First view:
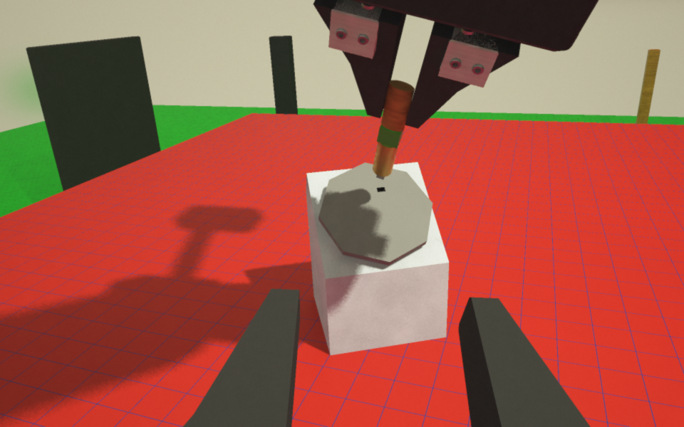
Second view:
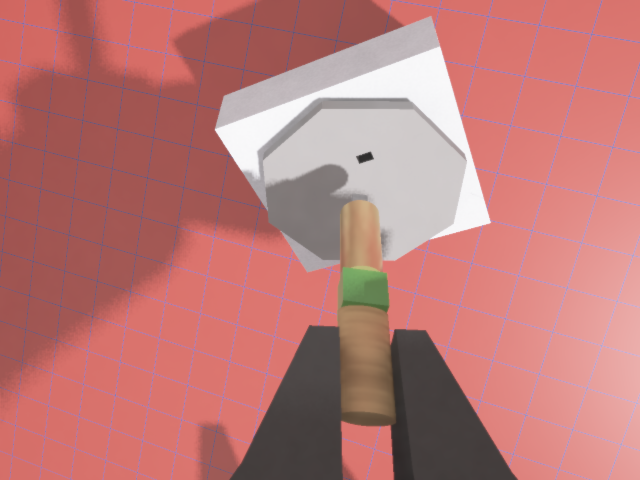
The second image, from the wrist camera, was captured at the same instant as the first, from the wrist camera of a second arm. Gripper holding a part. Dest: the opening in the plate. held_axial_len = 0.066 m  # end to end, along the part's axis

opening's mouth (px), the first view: (381, 189)
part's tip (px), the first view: (380, 177)
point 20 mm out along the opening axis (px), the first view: (386, 168)
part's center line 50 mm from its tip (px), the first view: (395, 112)
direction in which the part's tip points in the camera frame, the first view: [-0.08, 0.53, 0.84]
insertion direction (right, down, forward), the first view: [-0.08, 0.52, 0.85]
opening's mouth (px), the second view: (365, 157)
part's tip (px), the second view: (359, 197)
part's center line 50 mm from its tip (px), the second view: (364, 348)
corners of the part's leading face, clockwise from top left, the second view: (352, 193), (367, 195), (365, 201), (350, 199)
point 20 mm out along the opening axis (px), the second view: (367, 203)
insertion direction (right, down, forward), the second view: [0.02, -0.70, 0.71]
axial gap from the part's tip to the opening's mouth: 14.8 mm
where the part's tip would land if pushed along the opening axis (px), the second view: (357, 164)
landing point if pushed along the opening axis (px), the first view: (376, 192)

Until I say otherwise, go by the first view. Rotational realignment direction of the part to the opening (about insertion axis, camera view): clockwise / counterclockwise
counterclockwise

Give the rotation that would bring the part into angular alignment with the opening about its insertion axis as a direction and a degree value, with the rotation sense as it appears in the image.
anticlockwise 32 deg

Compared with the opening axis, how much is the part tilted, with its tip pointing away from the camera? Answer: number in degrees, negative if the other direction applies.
-1

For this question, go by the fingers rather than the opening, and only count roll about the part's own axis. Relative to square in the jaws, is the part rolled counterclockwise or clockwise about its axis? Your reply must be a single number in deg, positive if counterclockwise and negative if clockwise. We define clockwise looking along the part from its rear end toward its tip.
-6

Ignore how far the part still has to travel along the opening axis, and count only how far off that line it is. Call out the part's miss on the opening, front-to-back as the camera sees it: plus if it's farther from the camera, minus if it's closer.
-2.6 mm

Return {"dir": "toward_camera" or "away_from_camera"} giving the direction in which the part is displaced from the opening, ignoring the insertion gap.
{"dir": "toward_camera"}

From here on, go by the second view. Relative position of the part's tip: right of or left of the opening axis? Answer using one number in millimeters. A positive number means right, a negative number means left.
-2.3

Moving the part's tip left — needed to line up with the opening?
no

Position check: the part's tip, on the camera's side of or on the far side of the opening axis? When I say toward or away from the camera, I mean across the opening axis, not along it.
far side

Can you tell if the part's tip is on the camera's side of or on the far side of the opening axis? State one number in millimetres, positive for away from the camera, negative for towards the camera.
2.3
